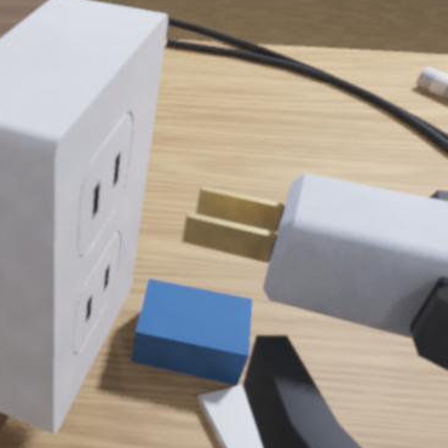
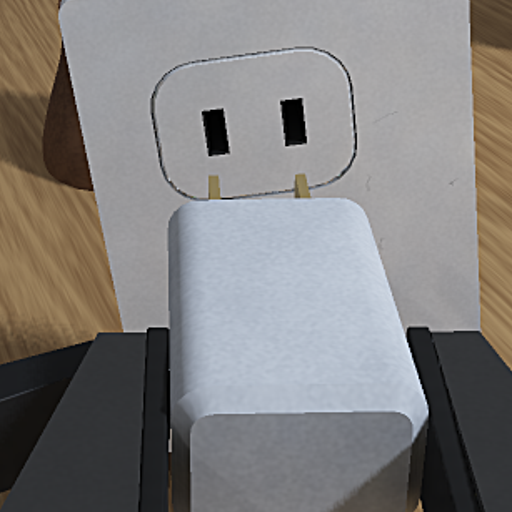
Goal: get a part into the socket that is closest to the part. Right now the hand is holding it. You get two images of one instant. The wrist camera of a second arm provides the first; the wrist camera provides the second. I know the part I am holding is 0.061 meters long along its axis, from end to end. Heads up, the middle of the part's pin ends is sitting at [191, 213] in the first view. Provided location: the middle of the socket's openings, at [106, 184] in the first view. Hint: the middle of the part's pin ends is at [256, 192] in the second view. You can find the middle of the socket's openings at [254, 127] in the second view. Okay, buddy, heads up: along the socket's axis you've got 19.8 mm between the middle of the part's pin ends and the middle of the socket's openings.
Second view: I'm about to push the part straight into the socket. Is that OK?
No. Swing the part's tail end 2.0 deg to the far side, pivoting on its leading end. Turn it 7.8 deg counterclockwise, as seen from its tail end. Shift the part 1.0 mm right and 0.7 mm to the near side. Then slide it straight in.
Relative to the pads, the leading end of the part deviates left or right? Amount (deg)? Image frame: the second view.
1.2 deg left
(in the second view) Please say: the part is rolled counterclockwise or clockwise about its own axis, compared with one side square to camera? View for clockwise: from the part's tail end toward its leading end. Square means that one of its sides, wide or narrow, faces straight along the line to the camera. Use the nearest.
Clockwise
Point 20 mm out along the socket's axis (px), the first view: [193, 208]
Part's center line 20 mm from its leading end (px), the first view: [287, 235]
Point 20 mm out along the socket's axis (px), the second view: [262, 188]
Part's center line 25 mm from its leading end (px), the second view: [270, 282]
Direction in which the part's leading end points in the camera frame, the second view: [-0.01, -0.44, 0.90]
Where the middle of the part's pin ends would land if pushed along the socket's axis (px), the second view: [248, 131]
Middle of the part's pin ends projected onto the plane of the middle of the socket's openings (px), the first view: [104, 189]
